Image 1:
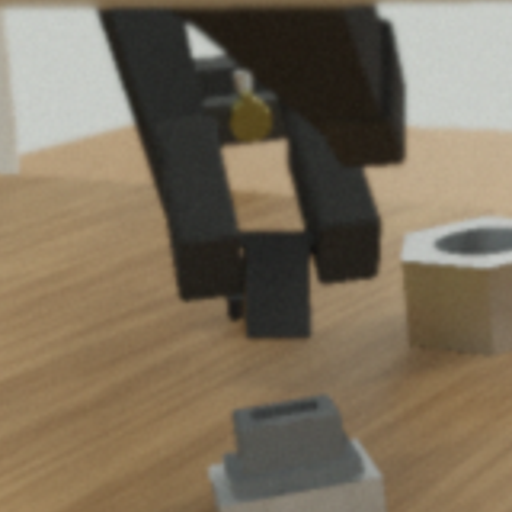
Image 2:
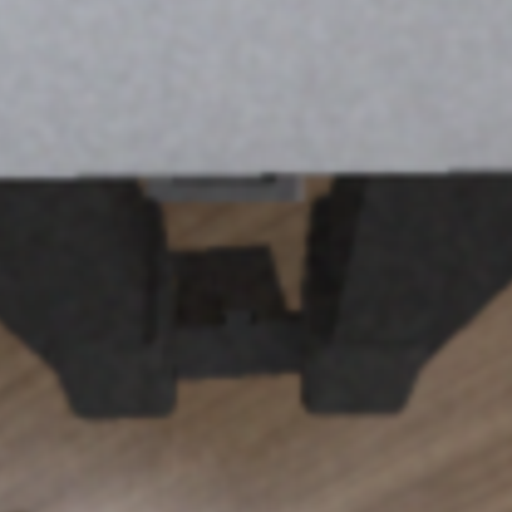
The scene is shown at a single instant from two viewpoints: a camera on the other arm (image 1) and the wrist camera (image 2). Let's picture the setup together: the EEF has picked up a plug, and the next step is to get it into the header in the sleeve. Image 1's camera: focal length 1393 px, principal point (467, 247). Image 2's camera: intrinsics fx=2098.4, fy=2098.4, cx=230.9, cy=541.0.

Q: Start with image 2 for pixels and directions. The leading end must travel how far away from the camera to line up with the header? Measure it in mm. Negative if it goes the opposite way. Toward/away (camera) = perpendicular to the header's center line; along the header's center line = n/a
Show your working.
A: Image 2: leading end at (220, 268), header at (223, 162)
Image 1: leading end at (277, 339), header at (285, 410)
Let g be the gap along the axis, d the offset away from image 2's camera, and s the offset to the right in image 2
s ≈ 0.1 mm
In image 2 it looks 9.1 mm out along the axis: 0.63 g + 0.78 d = 9.1
In image 1 it looks 9.8 mm out along the axis: 0.96 g - 0.28 d + 0.02 s = 9.8
Solving: g = 11.0 mm, d = 2.8 mm
Final answer: -2.8

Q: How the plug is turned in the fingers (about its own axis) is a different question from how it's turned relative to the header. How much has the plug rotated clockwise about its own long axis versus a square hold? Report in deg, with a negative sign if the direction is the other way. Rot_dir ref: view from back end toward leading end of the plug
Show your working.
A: Across its leading end, its midline runs from (169, 271) to (270, 264)
Square in the fingers, that would run from (169, 271) to (270, 264)
So it's rolled about 0°
Final answer: 0

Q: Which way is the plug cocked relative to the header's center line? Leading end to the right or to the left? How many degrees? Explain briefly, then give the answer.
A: Leading end at (220, 268)
10 mm back along its center line: (232, 322)
If it were straight, that would be at (217, 347)
The difference has a component of 14.6 px to the right
At about 11.85 px/mm, that's 14.6 / 11.85 = 1.2 mm
Its back end leans asin(1.2 / 10) = 7° that way, so its leading end points to the left
Final answer: 7 degrees left

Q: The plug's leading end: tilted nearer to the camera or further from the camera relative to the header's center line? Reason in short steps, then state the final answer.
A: Leading end at (220, 268)
10 mm back along its center line: (232, 322)
If it were straight, that would be at (217, 347)
The difference has a component of 21.9 px nearer to the camera
At about 8.61 px/mm, that's 21.9 / 8.61 = 2.5 mm
Its back end leans asin(2.5 / 10) = 14° that way, so its leading end points further from the camera
Final answer: further

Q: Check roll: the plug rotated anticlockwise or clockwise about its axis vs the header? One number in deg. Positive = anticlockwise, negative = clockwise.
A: -1

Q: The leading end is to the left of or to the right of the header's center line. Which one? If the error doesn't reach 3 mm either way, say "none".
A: none
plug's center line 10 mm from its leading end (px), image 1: (276, 267)
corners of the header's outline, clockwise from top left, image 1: (249, 411), (315, 399), (321, 409), (253, 421)
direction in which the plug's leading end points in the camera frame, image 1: [0.03, 1.00, -0.09]
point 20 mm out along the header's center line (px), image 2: (217, 314)
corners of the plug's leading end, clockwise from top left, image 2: (168, 248), (270, 241), (270, 287), (169, 294)
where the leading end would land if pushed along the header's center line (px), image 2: (223, 186)
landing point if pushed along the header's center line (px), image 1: (287, 415)
